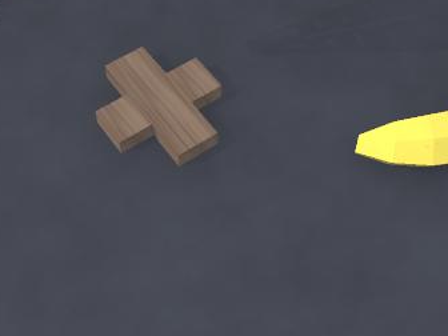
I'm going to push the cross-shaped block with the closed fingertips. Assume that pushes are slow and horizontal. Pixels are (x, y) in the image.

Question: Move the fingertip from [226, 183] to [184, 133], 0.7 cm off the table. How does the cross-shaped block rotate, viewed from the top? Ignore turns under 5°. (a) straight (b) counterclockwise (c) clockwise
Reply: a
